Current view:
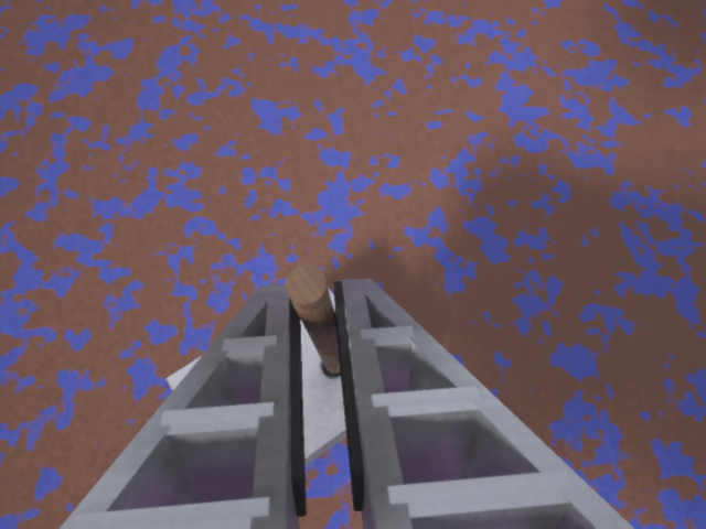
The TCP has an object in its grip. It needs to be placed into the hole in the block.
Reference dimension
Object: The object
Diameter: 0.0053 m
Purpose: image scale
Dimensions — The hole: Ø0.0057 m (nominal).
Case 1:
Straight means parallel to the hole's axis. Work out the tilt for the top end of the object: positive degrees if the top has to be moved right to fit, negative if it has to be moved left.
+4°

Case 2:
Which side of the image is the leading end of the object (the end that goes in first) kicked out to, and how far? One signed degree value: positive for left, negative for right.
-4°

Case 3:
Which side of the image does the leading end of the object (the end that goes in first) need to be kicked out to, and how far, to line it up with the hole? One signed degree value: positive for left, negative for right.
4°

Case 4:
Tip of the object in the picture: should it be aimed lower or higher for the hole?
lower

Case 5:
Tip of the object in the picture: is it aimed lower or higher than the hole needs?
higher
